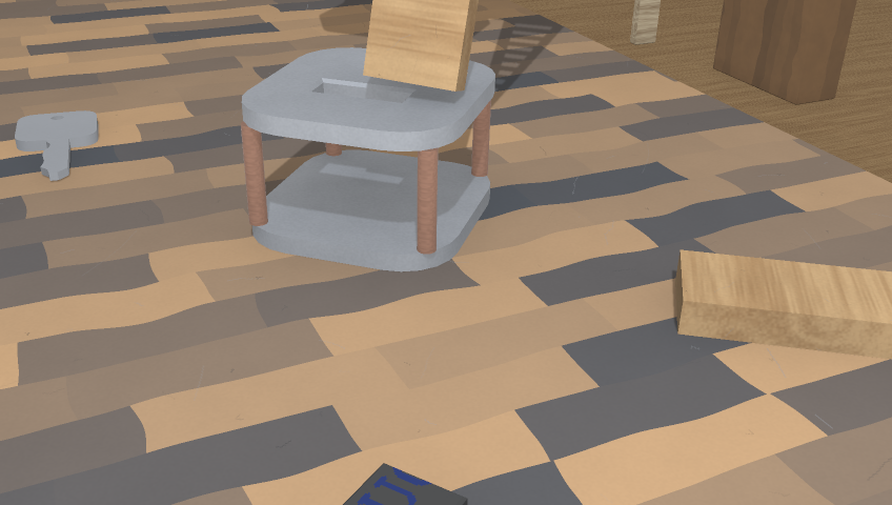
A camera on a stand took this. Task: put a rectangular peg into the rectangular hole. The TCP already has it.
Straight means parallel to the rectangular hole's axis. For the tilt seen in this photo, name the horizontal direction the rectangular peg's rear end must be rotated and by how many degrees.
Left, 8.4°
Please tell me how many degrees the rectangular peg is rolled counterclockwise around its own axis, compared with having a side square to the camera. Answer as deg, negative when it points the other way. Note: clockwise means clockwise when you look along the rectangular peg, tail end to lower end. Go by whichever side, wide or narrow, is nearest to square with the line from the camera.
-17.2
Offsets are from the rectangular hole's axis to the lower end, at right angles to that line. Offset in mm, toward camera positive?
5.0 mm
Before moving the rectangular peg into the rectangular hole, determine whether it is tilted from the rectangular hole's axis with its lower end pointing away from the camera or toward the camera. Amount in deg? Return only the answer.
14.2 degrees toward
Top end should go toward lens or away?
toward
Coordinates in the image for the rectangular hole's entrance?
(360, 90)
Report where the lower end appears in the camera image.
(414, 82)
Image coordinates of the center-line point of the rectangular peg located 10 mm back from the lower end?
(419, 43)
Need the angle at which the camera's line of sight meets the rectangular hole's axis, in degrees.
71.3
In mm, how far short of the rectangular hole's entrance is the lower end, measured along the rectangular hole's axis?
3.6 mm
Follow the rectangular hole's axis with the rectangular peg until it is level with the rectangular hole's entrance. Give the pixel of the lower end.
(413, 96)
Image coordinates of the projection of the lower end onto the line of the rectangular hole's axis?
(360, 76)
